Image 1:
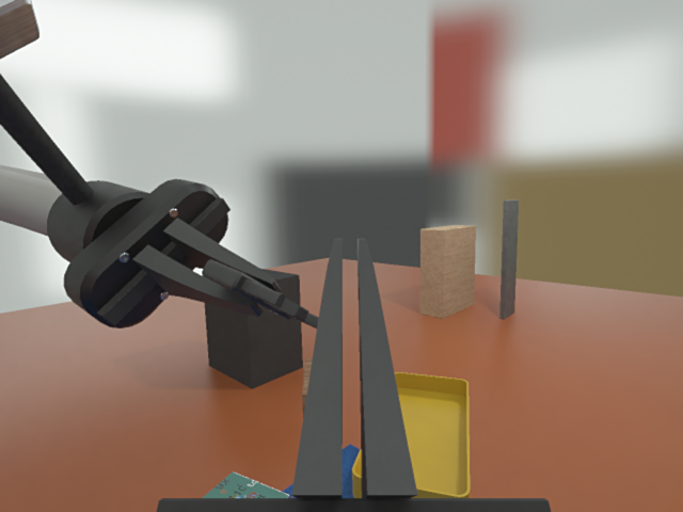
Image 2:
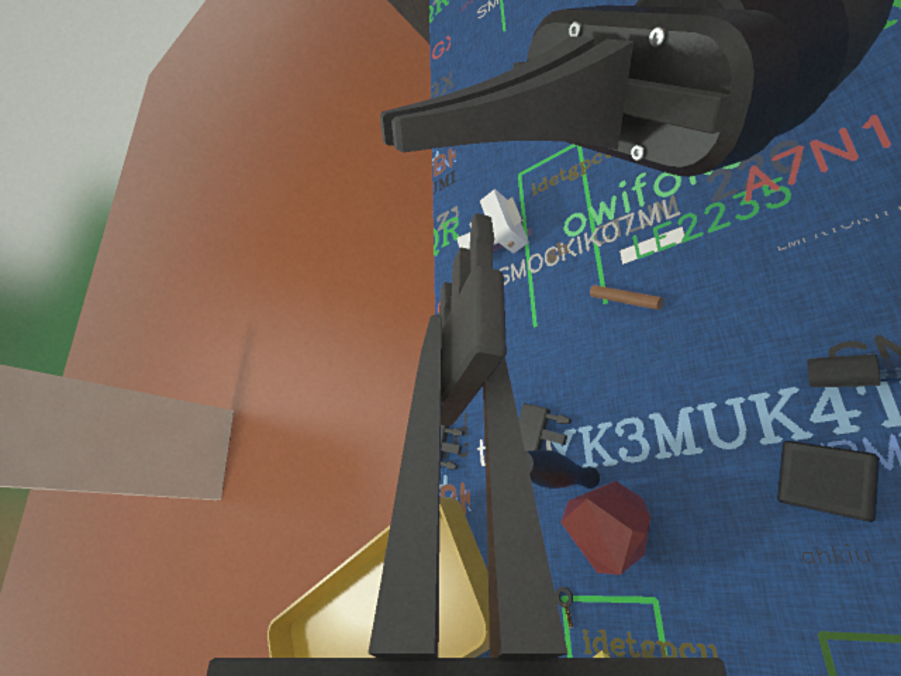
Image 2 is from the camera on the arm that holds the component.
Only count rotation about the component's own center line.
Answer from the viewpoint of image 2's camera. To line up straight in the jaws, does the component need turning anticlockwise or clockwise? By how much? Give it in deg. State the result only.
17° anticlockwise

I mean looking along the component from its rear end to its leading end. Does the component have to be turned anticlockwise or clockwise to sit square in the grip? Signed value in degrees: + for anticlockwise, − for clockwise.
+17

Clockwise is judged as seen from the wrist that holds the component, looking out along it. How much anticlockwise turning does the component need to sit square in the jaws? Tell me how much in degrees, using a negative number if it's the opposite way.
+17

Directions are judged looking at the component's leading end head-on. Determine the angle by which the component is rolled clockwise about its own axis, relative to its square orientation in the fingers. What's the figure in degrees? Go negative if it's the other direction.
-17
